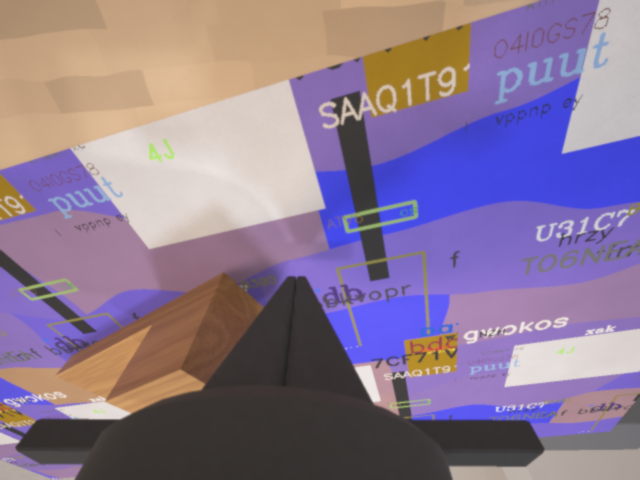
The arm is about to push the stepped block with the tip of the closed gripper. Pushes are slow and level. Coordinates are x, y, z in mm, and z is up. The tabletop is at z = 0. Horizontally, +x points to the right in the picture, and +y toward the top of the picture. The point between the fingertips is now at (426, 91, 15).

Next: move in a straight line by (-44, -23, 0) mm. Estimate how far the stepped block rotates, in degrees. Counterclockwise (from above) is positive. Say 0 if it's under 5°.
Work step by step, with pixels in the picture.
The push goes from (297, 283) to (195, 323).
In the picture, it goes mostly left.
The center of mass is at (177, 355).
The push's line passes above the center of mass.
Pushing left, above the center of mass, turns it counterclockwise.
Answer: 14

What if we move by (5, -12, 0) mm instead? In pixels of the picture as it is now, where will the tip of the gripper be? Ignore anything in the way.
(311, 304)

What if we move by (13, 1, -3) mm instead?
(330, 275)

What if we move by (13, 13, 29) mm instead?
(338, 326)
